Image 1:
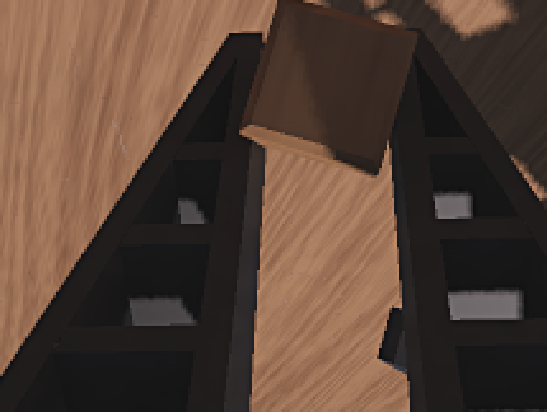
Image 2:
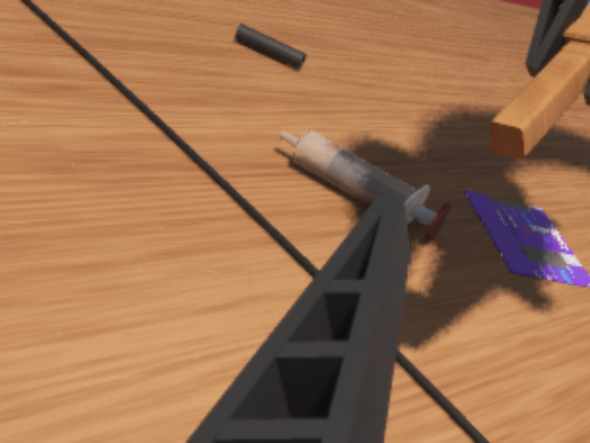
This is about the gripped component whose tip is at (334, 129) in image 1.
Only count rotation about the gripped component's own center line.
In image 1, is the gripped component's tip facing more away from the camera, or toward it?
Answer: away
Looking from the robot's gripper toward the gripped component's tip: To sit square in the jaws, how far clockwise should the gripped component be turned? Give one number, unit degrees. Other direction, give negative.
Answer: -17
